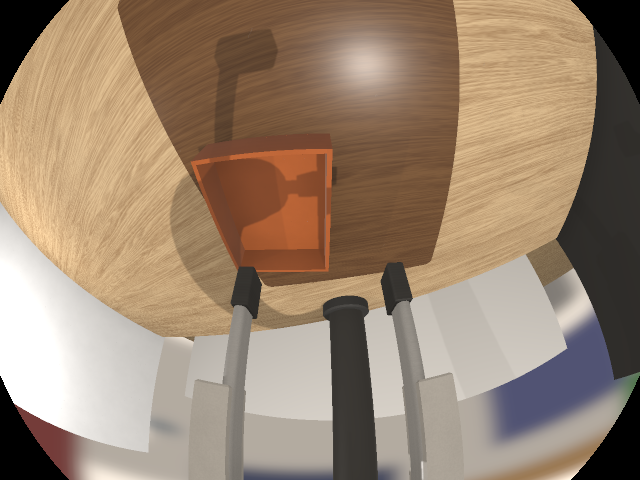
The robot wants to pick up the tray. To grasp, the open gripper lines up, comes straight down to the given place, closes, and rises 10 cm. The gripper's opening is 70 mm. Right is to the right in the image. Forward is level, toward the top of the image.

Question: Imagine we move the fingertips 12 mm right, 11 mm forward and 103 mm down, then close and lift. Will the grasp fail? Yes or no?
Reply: No
